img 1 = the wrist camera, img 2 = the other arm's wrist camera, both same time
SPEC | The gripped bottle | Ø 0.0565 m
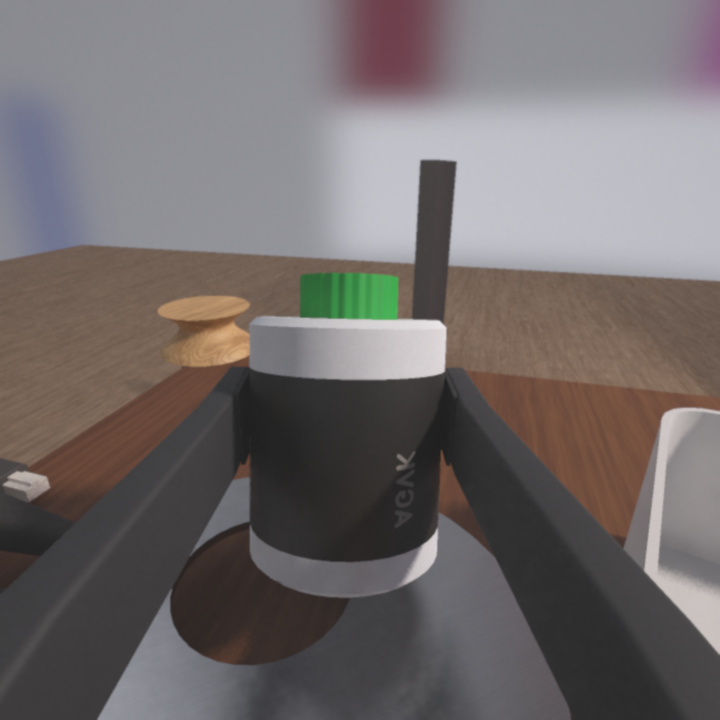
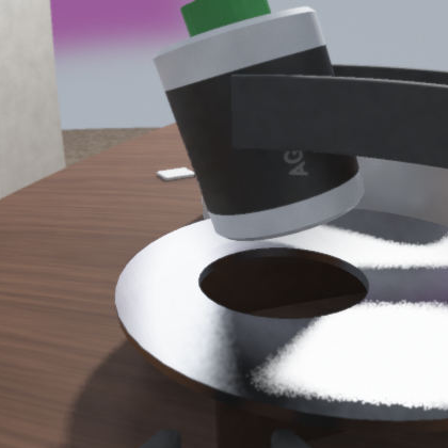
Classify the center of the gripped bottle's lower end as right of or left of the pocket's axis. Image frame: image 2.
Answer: right
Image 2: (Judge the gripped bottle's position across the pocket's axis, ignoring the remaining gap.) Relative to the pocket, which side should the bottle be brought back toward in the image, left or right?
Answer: Left
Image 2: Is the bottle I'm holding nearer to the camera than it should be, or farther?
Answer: It's farther than it should be.
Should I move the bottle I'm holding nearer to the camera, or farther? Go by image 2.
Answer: I should move it nearer.
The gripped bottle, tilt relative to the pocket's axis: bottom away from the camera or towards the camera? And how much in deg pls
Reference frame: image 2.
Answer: 1° towards
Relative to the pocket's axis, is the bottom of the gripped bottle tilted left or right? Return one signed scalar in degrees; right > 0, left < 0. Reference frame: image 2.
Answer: 17
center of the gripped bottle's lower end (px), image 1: (343, 546)
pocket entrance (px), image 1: (264, 578)
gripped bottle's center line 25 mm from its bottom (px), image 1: (345, 468)
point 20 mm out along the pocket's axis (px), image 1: (259, 530)
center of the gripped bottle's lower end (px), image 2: (289, 211)
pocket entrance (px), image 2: (283, 278)
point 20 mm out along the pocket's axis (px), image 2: (285, 222)
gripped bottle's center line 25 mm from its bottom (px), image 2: (270, 147)
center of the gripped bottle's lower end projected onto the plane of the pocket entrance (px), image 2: (288, 250)
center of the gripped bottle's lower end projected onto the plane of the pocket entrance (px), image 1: (344, 584)
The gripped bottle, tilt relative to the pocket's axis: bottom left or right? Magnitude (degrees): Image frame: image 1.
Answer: 3° left
